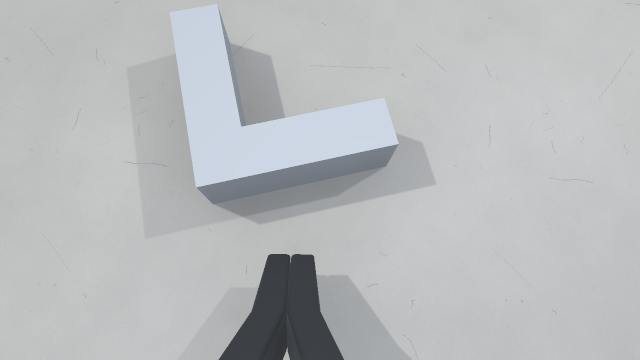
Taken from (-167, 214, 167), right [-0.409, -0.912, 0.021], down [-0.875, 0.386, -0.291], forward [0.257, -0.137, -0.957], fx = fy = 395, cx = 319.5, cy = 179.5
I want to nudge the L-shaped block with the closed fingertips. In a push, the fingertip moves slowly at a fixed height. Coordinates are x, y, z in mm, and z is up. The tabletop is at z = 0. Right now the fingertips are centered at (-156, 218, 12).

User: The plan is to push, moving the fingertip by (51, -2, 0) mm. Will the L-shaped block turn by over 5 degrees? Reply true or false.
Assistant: true

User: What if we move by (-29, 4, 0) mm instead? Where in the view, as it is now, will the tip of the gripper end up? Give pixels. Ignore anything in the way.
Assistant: (311, 356)

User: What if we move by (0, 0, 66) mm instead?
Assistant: (276, 257)
